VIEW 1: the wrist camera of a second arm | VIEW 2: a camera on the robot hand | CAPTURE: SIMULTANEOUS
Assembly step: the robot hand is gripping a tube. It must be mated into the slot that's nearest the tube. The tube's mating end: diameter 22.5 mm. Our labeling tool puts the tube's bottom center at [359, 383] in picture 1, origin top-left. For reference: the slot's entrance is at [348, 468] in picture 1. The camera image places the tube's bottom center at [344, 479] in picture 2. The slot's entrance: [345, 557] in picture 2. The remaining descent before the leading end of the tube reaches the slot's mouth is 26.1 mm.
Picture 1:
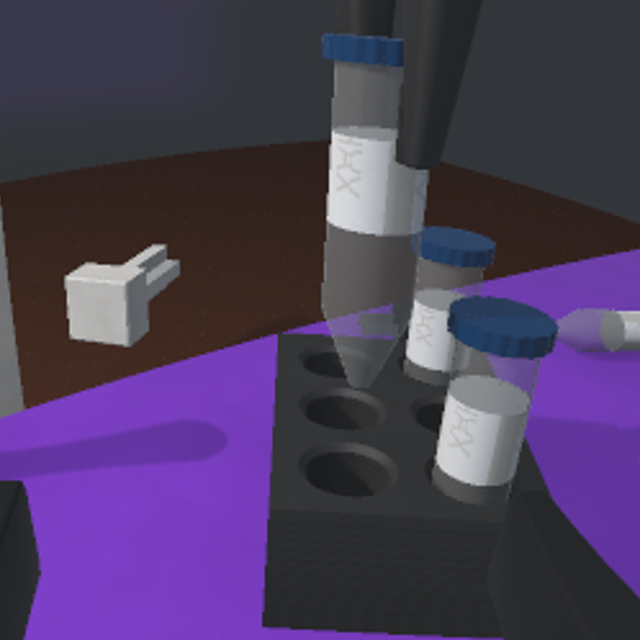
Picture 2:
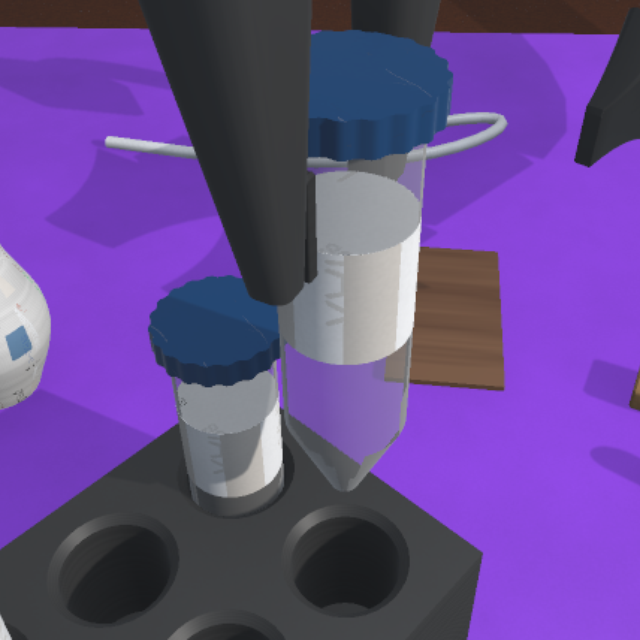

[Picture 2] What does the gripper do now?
It's lined up and straight, so slide it straight in.
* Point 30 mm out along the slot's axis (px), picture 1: [359, 369]
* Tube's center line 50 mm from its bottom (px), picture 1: [377, 193]
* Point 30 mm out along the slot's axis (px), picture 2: [346, 469]
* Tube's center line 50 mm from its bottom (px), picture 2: [346, 284]
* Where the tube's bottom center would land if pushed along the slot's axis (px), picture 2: [344, 555]
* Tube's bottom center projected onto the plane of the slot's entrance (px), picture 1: [350, 468]
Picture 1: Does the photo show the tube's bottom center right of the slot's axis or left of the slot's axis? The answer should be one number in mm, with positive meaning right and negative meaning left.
0.5
